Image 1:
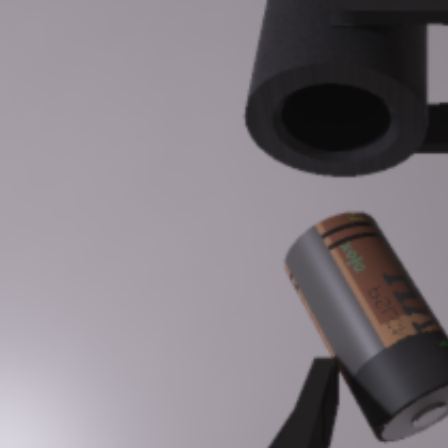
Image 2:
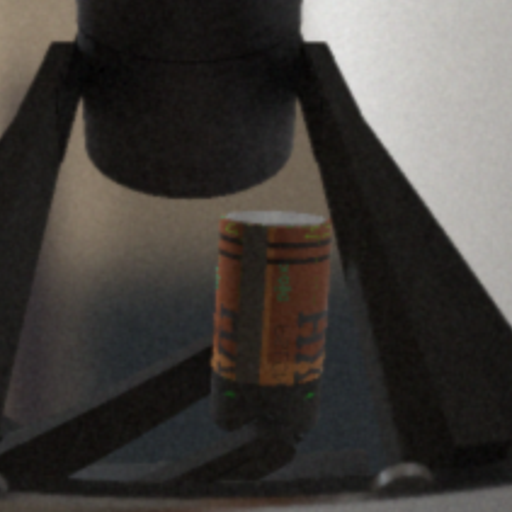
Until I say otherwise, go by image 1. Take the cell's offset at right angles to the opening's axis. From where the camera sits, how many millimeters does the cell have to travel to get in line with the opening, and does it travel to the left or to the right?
1 mm, to the left
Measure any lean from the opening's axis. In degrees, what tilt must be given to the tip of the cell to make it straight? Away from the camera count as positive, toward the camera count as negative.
-7°
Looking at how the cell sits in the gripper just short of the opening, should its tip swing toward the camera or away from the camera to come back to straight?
Its tip should swing 7° toward the camera.
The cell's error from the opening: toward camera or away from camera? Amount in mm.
Away from camera, 20 mm.
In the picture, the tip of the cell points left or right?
left
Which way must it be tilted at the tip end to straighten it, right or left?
right
